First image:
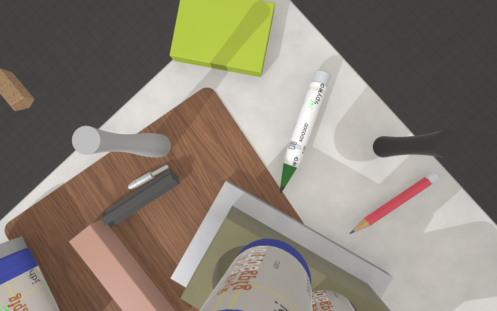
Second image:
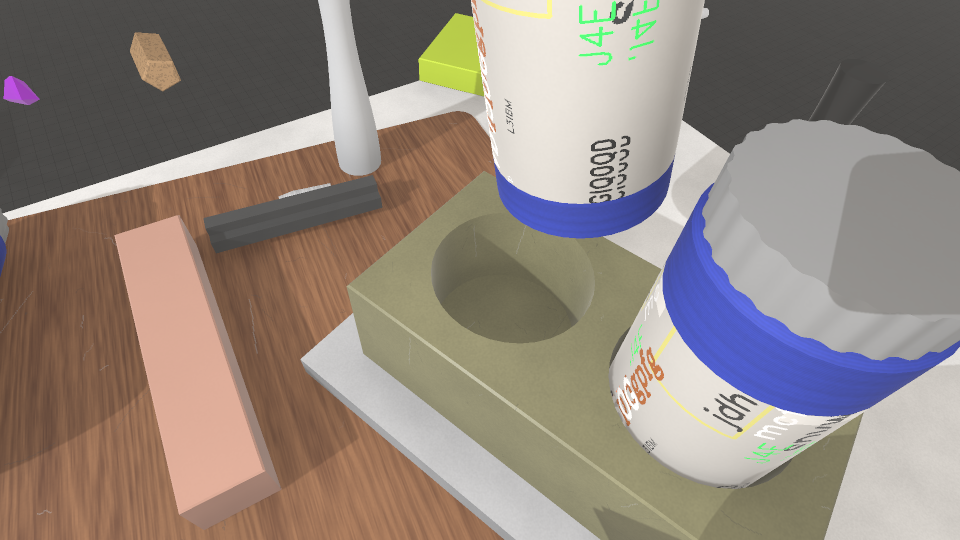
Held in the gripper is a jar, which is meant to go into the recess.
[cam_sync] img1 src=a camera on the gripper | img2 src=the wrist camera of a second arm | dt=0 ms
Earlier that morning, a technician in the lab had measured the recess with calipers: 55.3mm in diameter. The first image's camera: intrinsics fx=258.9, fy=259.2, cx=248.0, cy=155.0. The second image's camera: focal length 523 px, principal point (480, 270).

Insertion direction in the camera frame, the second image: [-0.05, 0.62, 0.79]
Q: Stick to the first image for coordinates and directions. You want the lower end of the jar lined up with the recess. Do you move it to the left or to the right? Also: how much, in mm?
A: Left, 16.8 mm
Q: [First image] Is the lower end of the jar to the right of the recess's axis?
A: Yes
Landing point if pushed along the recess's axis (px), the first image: (269, 259)
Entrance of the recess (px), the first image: (247, 280)
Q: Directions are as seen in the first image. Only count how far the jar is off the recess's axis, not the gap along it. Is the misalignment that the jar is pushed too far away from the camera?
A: No
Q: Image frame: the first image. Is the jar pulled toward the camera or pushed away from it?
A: pulled
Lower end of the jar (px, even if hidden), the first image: (270, 276)
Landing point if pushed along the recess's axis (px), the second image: (564, 241)
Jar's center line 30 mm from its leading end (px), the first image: (263, 302)
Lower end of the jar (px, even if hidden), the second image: (580, 181)
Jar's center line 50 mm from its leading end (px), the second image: (584, 22)
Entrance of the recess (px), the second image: (513, 271)
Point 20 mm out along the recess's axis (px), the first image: (246, 294)
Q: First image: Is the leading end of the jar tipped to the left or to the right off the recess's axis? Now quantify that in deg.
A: Right, 10.7°
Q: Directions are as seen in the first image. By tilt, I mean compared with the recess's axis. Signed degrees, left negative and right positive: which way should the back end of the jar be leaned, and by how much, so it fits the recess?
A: +10.7°
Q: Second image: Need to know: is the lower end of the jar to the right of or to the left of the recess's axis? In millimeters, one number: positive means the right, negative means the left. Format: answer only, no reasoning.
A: 15.0
